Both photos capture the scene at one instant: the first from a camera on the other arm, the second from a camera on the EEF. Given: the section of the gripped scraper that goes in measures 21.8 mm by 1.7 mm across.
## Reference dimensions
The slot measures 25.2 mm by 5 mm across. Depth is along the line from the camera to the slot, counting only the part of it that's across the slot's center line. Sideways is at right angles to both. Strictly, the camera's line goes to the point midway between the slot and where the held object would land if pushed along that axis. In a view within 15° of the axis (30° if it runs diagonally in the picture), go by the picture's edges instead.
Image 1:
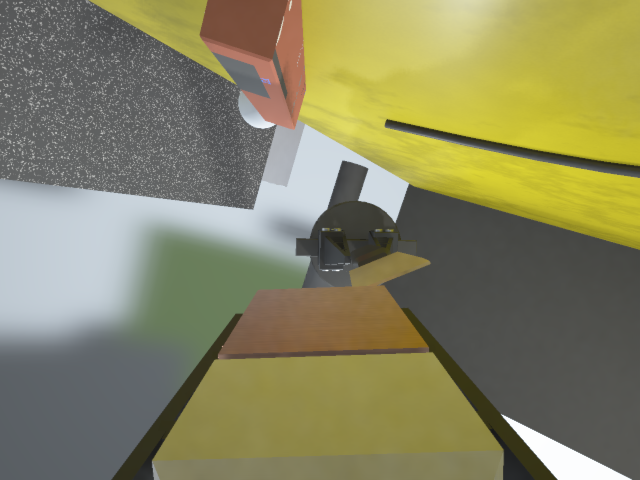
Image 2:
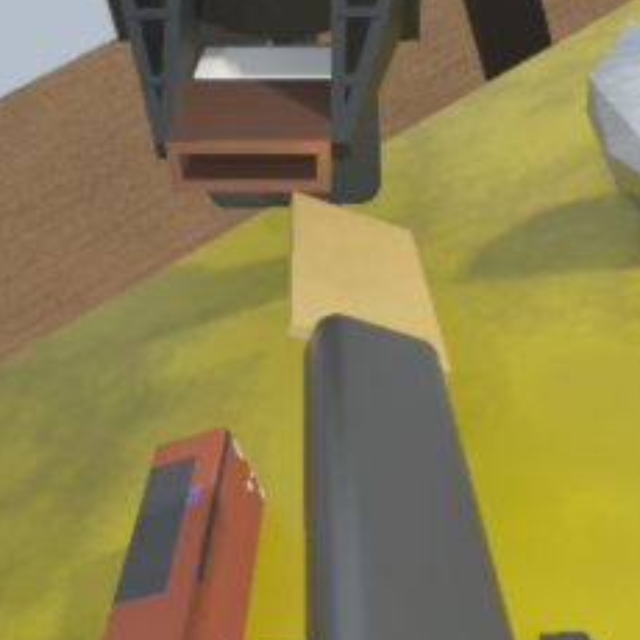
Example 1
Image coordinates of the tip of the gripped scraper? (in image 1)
(391, 277)
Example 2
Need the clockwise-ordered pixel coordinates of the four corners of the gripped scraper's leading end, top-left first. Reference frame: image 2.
(293, 191), (409, 230), (407, 234), (291, 195)
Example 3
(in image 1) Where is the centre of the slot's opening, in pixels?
(321, 307)
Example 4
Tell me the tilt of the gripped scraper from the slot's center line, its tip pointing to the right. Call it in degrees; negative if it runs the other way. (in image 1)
-1
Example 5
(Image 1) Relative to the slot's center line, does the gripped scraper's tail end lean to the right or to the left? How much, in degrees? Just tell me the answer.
1° right
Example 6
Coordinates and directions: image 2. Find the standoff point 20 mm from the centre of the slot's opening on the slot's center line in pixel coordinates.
(237, 212)
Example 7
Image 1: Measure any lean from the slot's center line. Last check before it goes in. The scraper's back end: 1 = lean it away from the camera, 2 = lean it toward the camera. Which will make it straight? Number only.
2
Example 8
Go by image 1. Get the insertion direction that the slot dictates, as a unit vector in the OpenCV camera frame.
[-0.01, 0.14, -0.99]
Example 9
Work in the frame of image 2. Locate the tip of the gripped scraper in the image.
(351, 213)
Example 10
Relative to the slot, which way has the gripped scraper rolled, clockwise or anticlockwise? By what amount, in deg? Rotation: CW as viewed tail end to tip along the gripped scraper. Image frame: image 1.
21° clockwise
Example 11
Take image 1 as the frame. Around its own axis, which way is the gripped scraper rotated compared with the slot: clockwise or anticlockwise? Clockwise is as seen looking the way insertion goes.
clockwise
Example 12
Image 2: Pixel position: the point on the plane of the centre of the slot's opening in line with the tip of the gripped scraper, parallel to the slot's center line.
(352, 185)
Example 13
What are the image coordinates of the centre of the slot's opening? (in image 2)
(248, 166)
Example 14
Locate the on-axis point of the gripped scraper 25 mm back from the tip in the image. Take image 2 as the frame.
(358, 262)
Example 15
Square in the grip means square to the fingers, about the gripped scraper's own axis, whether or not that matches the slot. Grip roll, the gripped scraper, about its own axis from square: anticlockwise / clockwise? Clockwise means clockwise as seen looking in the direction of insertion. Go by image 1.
clockwise
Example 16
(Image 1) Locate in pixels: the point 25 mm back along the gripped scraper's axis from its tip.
(382, 269)
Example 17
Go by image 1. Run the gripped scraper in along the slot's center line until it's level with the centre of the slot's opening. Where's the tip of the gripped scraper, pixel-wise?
(401, 289)
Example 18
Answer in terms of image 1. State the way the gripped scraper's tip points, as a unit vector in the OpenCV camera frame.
[-0.07, 0.02, -1.00]
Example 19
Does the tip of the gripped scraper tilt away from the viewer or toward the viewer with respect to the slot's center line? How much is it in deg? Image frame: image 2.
7° away
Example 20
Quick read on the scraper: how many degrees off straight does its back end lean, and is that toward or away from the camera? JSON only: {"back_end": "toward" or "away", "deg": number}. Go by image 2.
{"back_end": "toward", "deg": 7}
